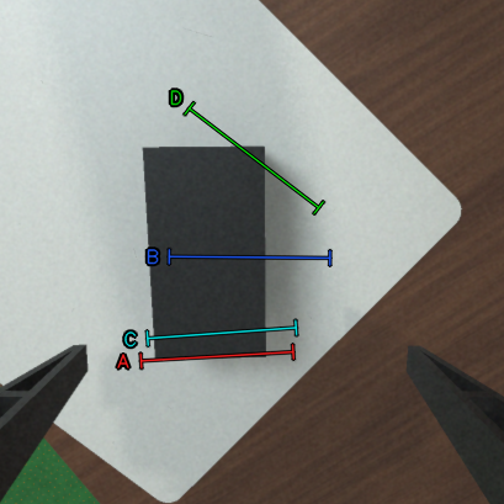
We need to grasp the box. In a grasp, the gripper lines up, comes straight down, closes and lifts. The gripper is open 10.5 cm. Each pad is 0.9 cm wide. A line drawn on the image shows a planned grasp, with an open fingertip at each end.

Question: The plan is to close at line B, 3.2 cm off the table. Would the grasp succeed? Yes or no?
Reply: No
